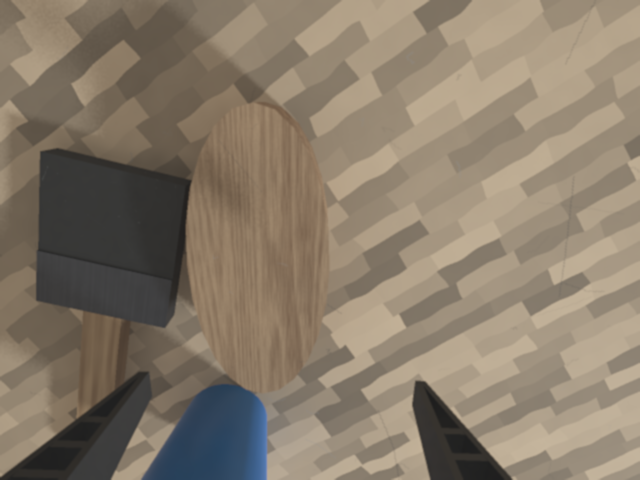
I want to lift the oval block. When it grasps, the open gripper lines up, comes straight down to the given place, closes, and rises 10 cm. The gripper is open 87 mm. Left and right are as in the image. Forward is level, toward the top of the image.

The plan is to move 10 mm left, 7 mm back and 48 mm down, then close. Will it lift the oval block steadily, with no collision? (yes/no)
yes

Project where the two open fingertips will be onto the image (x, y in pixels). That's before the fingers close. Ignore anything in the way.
[174, 325] and [367, 332]

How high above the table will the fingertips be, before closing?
23 mm
